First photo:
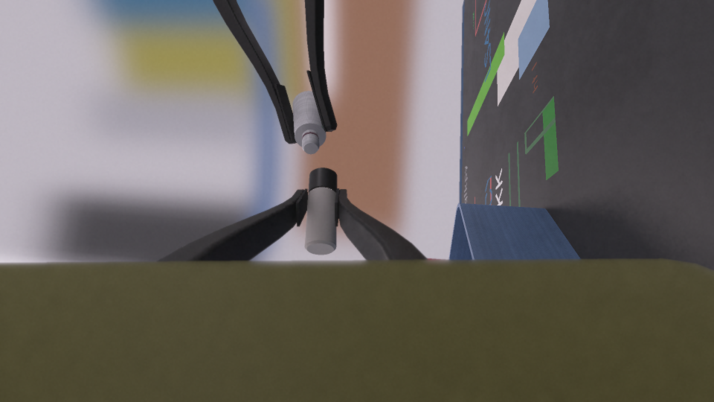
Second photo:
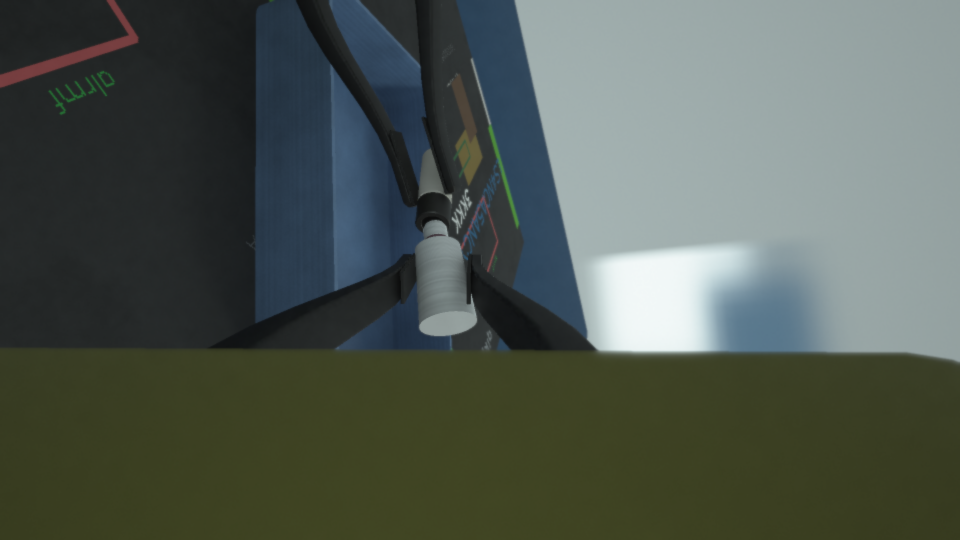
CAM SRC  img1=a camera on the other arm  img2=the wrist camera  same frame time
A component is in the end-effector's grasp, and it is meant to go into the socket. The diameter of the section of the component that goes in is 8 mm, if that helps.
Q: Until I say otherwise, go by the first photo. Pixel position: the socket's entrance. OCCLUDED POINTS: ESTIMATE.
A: (323,175)
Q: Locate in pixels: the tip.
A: (310,148)
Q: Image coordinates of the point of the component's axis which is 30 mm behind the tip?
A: (309,112)
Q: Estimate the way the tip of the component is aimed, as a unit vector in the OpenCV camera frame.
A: [0.11, 0.72, -0.68]
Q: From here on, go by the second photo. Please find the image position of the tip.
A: (434,225)
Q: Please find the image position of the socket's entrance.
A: (432,224)
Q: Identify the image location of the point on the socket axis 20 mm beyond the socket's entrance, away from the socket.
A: (429,267)
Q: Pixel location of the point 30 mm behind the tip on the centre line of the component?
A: (445,305)
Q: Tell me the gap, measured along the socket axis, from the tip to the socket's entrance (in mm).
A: 9.5 mm
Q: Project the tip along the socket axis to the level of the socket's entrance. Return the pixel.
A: (435,206)
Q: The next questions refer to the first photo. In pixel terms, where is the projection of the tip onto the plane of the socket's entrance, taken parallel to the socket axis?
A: (309,165)
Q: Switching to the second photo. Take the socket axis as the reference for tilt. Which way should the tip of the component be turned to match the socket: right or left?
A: Right
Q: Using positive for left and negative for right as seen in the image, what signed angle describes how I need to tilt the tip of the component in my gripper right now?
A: -10°
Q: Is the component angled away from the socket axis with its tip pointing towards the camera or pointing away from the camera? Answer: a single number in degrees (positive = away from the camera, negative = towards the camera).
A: -6
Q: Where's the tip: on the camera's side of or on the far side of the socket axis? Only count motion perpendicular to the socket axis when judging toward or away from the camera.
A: Camera's side
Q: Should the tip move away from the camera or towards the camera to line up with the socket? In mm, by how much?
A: Away, 9.7 mm
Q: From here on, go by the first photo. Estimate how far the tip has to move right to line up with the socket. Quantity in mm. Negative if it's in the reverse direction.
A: 6.4
